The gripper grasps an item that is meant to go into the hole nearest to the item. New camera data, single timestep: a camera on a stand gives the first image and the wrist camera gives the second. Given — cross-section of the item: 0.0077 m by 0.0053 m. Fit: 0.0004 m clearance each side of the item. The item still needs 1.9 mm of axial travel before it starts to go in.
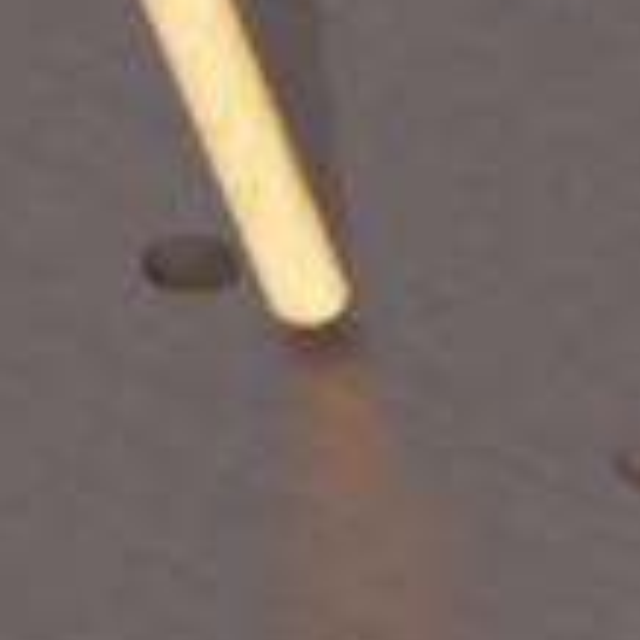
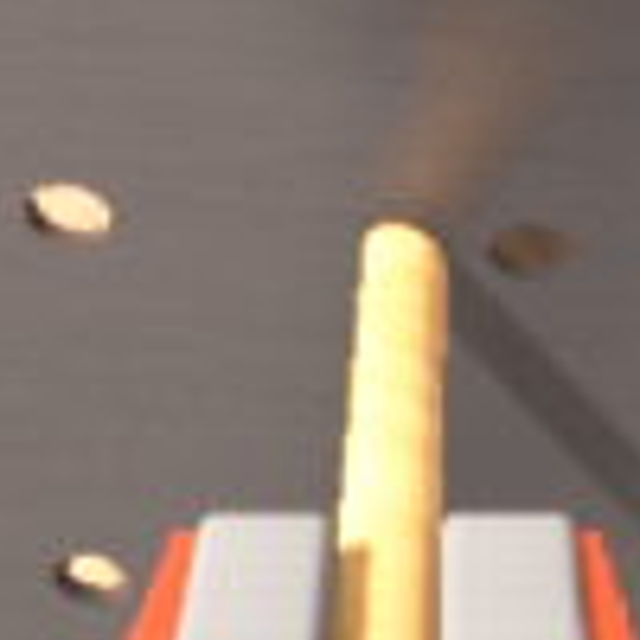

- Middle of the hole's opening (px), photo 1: (190, 264)
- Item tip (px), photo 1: (308, 293)
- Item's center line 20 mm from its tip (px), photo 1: (221, 82)
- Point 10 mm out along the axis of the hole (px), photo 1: (159, 164)
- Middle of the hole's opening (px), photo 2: (531, 253)
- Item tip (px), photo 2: (405, 254)
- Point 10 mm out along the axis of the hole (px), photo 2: (523, 300)
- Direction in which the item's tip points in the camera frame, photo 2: [0.00, -0.47, 0.88]
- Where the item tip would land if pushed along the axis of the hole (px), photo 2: (407, 246)
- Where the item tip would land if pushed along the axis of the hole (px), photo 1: (314, 312)
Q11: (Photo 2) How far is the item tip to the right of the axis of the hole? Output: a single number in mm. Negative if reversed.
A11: -11.6
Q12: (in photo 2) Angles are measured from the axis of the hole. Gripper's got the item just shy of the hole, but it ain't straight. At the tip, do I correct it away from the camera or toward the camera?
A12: Toward
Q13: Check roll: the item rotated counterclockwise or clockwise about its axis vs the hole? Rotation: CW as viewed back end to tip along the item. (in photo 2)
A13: Clockwise
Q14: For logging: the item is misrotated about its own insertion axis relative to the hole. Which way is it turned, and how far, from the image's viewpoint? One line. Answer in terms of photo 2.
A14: clockwise 26 degrees
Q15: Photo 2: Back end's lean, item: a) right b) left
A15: a
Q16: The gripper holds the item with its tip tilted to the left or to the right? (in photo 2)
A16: The tip is tilted to the left.
